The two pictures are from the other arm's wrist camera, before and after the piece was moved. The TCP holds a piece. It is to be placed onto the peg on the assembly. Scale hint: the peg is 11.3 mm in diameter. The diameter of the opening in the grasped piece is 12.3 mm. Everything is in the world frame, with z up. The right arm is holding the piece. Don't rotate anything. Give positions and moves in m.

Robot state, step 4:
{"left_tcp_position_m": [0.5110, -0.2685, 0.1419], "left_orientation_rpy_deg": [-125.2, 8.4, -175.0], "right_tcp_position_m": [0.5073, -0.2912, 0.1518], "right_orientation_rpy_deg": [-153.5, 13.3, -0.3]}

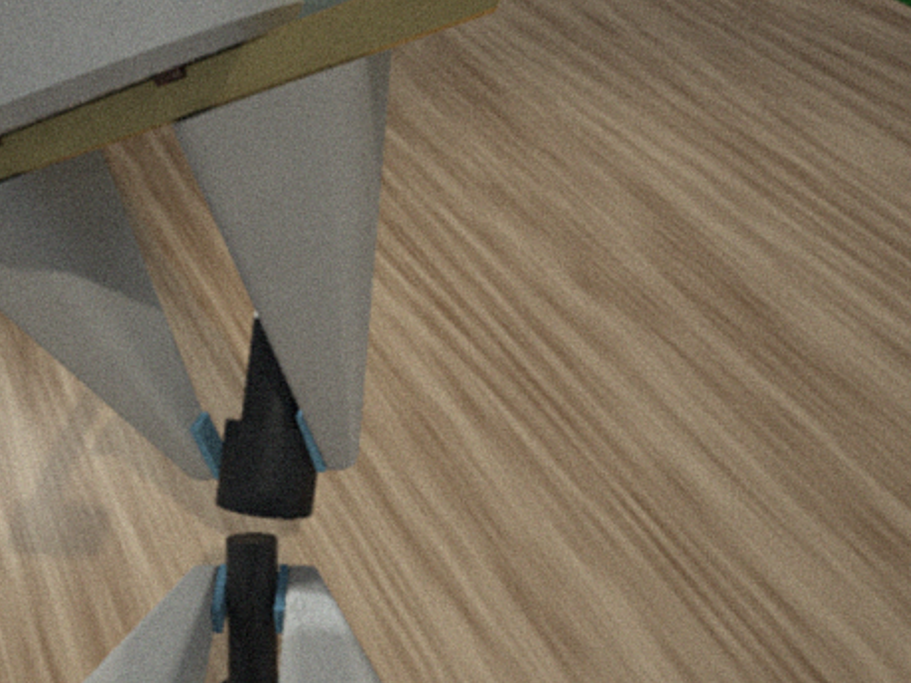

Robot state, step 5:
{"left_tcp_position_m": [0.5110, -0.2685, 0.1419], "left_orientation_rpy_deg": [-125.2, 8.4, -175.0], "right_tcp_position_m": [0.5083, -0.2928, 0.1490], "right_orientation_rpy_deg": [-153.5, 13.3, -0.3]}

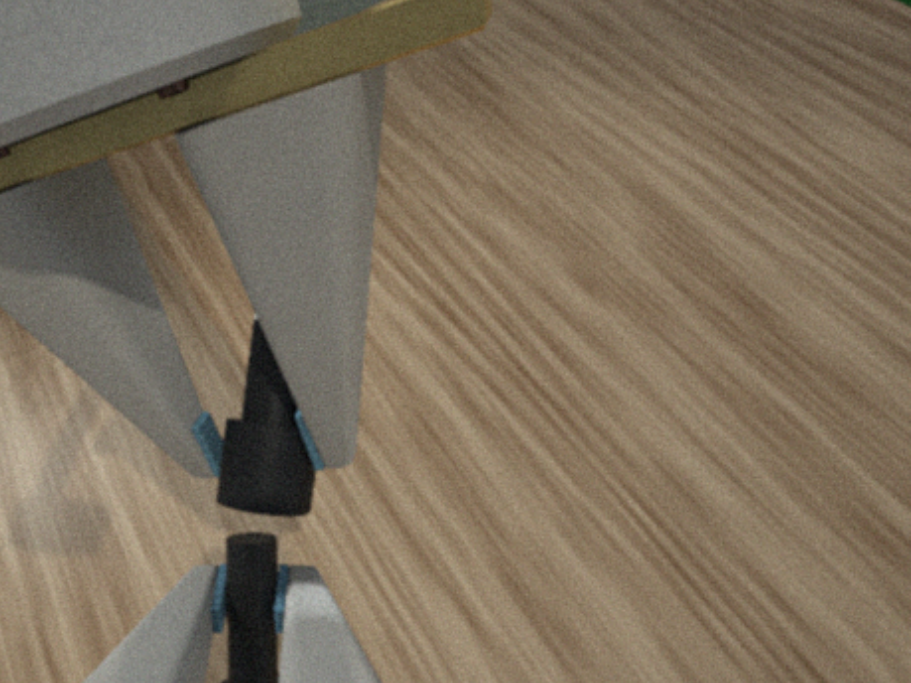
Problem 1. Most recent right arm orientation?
[-153.5, 13.3, -0.3]

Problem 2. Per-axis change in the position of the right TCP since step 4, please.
[0.0010, -0.0016, -0.0028]
